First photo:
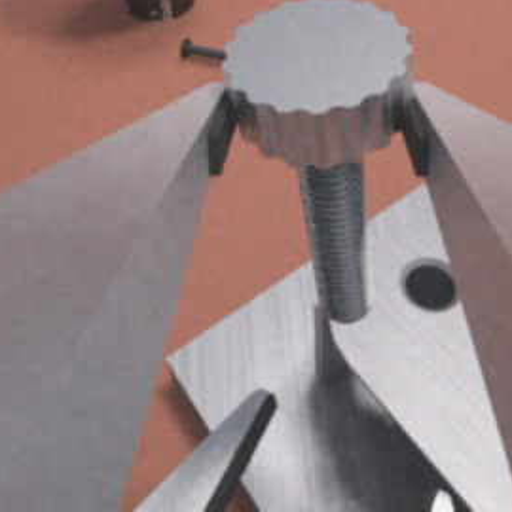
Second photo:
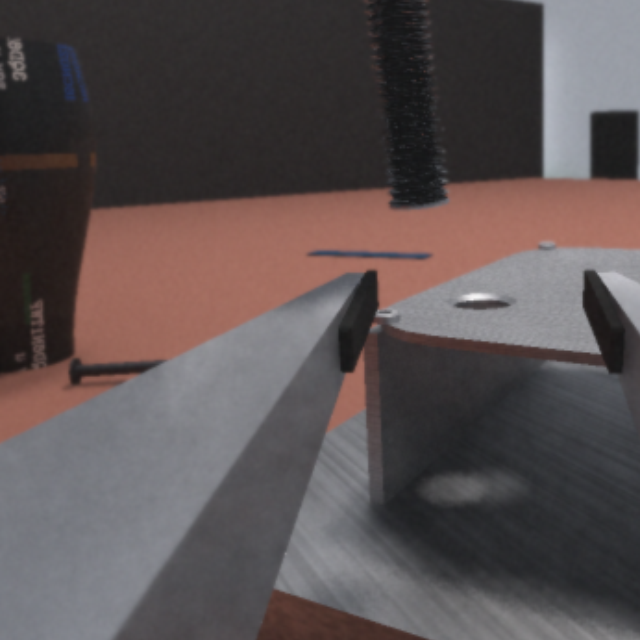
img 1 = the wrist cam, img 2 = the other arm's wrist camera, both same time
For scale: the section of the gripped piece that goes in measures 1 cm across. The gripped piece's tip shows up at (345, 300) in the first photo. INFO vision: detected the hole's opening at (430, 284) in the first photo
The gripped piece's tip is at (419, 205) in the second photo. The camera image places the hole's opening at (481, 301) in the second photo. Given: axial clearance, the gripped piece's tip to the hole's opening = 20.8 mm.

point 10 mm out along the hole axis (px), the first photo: (435, 256)
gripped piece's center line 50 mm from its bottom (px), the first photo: (320, 90)
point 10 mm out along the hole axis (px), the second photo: (480, 250)
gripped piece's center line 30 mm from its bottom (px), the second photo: (397, 6)
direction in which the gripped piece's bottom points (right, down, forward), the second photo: [0.11, 0.98, 0.18]
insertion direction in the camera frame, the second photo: [0.02, 0.99, 0.14]
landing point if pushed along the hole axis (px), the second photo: (423, 335)
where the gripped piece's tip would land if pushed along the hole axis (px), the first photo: (343, 358)
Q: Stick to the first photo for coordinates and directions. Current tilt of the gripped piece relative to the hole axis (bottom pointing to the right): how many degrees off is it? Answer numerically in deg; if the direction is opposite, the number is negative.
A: 5
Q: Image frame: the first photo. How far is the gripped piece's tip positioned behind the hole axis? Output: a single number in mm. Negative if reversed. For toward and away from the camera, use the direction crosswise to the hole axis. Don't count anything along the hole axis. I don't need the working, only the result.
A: -20
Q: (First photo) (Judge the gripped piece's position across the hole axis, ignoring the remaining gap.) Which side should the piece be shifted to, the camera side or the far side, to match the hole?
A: The far side, 20 mm.
